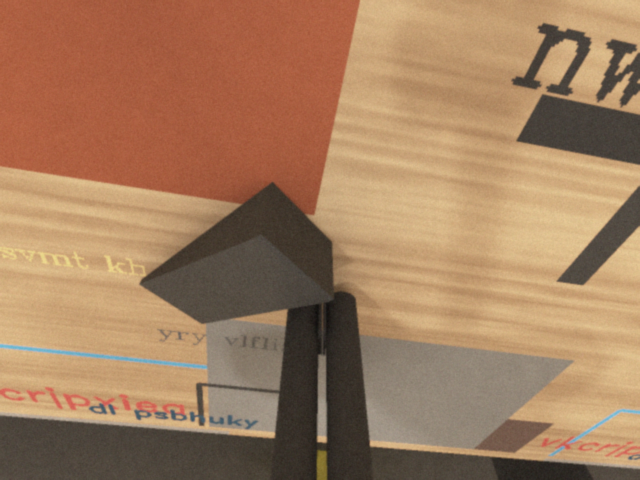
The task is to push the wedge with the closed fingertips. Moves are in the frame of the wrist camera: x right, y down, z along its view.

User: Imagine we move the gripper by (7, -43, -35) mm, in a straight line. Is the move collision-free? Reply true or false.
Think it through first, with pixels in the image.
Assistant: Path of the gripper's tip: (322, 299) to (344, 180)
Height above the table: 6 mm to 6 mm
After 10 mm, a finger hits the wedge at (294, 305).
Answer: false

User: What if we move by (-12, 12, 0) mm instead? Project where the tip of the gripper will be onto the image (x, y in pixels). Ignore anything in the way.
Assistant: (293, 330)

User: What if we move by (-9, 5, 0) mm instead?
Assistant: (301, 312)
